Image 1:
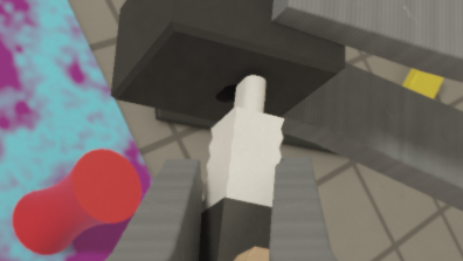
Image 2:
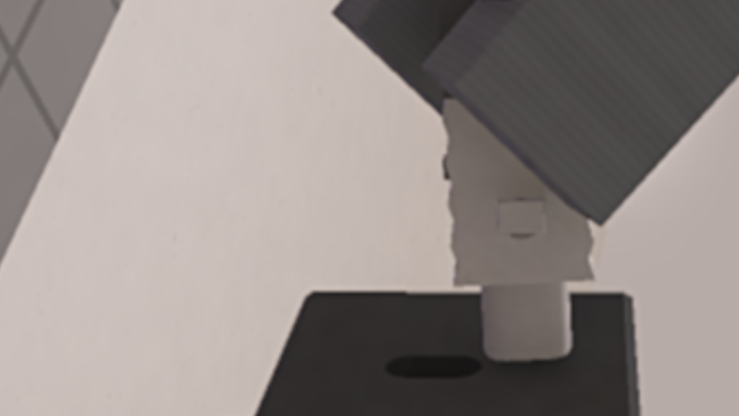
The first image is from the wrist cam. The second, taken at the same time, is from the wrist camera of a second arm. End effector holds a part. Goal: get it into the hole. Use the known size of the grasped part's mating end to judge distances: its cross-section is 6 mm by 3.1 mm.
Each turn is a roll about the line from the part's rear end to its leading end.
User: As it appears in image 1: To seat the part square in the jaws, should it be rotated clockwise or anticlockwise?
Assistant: Anticlockwise

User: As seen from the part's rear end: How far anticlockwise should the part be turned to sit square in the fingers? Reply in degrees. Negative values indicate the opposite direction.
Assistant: 26

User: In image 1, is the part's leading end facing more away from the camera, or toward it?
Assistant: Away

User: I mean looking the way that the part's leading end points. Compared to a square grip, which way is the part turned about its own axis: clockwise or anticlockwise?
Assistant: Clockwise

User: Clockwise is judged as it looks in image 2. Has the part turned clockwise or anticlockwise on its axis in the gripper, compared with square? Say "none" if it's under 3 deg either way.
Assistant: Clockwise

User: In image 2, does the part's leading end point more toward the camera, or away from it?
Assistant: Away
